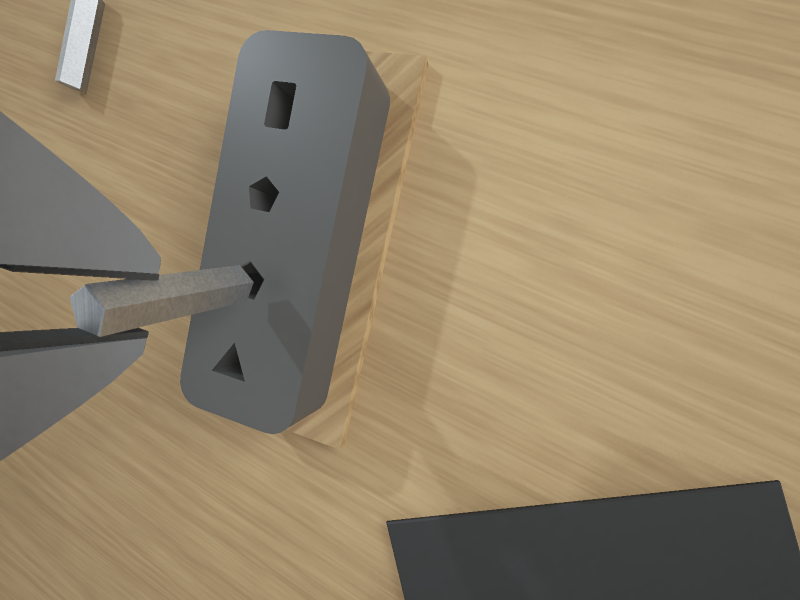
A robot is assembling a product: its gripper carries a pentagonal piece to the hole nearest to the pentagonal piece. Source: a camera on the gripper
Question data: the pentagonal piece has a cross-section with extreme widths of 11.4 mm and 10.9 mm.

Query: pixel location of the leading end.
[239, 283]
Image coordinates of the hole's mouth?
[246, 281]
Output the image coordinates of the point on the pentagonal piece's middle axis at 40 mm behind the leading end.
[99, 309]
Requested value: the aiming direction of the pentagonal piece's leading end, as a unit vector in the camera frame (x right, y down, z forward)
[0.36, -0.18, 0.91]
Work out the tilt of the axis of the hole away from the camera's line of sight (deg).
38 degrees
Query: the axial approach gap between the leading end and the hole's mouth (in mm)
8.8 mm
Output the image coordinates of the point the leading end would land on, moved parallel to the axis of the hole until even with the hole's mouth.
[257, 284]
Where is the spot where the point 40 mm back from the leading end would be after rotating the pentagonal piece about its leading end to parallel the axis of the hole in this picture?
[111, 278]
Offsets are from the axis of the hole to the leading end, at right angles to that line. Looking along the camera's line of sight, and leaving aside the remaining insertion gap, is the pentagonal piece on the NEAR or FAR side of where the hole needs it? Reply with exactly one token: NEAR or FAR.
NEAR
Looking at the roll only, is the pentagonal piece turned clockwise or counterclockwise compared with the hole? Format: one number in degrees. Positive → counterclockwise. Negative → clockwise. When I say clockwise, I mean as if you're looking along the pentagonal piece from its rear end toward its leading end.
0
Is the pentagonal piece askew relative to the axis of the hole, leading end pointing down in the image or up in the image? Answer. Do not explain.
Up
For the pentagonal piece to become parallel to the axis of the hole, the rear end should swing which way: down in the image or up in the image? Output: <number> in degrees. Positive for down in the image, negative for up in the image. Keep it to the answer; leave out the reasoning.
-10
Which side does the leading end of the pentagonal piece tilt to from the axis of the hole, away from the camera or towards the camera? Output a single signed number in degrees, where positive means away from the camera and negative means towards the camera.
-6
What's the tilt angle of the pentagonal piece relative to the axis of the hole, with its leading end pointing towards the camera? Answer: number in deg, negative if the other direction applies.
6
